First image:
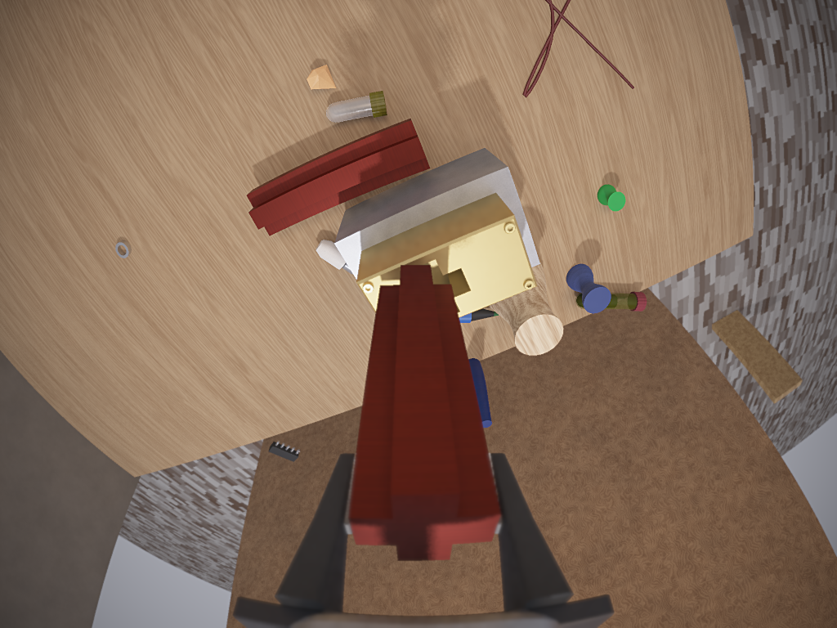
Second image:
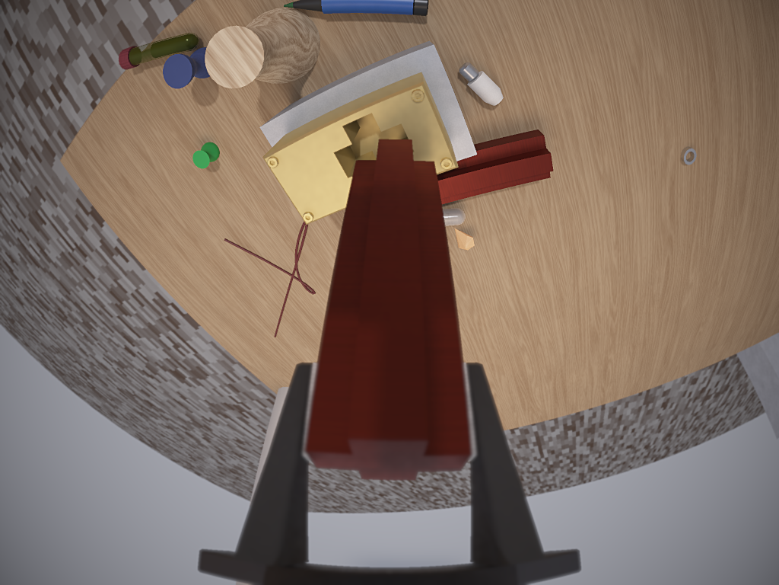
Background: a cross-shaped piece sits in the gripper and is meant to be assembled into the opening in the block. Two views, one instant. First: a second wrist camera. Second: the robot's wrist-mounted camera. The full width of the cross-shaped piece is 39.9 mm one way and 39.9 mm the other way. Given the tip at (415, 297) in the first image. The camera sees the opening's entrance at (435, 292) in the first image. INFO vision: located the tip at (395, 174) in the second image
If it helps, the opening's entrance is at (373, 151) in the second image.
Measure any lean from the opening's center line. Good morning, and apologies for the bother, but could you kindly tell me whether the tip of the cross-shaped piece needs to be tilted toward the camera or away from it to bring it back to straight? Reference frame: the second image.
Away
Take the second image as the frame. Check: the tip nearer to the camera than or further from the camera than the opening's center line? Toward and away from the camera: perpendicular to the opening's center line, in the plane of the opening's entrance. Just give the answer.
further
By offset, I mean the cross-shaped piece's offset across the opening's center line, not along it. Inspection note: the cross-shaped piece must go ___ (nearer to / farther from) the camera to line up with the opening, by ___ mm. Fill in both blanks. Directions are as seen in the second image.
Nearer to, 4 mm
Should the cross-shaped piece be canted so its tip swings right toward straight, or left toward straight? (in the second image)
Right
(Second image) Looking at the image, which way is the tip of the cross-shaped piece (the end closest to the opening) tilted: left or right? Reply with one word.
left
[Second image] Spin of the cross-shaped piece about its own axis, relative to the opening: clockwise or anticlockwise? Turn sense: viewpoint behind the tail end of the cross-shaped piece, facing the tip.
clockwise
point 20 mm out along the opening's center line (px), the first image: (438, 310)
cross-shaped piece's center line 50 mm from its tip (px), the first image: (417, 347)
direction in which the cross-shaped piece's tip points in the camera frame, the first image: [-0.02, -0.49, 0.87]
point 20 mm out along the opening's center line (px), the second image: (369, 164)
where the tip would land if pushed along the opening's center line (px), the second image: (396, 163)
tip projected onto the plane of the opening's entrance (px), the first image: (414, 283)
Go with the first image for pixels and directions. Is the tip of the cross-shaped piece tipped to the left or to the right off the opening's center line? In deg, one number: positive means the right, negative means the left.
1.4
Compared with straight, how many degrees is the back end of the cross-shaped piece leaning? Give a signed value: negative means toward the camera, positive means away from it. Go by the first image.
-5.8°
